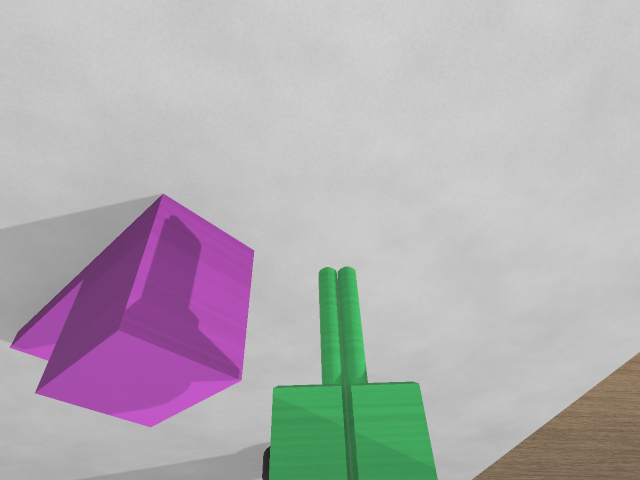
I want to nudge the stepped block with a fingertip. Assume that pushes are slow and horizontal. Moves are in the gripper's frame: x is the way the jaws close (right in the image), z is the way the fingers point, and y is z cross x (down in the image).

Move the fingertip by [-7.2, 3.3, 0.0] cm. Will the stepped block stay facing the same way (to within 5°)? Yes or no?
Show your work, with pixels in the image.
The push goes from [336, 277] to [123, 343].
In the image, it goes mostly left.
The center of mass is at [142, 316]. Projected to the push's height, it's at [128, 364].
The push's line passes above the center of mass.
Pushing left, above the center of mass, turns it counterclockwise.
Answer: No

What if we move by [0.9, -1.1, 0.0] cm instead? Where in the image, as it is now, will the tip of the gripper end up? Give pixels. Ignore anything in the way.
[369, 251]

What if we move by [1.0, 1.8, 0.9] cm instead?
[365, 290]
